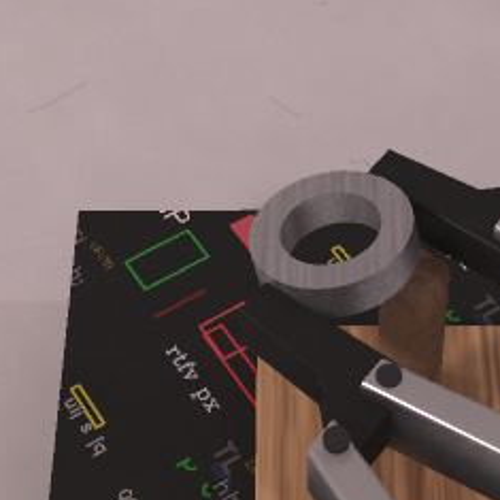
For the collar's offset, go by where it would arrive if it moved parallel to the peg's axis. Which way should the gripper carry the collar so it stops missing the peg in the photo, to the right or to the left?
It should carry it to the right.

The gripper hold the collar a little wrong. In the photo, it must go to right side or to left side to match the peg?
Right side

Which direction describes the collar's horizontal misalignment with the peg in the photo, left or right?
Left

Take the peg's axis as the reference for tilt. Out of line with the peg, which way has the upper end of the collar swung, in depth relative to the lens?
Away from the lens

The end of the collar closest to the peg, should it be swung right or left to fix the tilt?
It should be swung left.

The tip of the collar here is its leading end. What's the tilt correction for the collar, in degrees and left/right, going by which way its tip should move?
11° left

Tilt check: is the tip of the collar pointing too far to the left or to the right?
right

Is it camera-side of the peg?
Yes.

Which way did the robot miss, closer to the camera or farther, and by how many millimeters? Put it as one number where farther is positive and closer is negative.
-2.3 mm
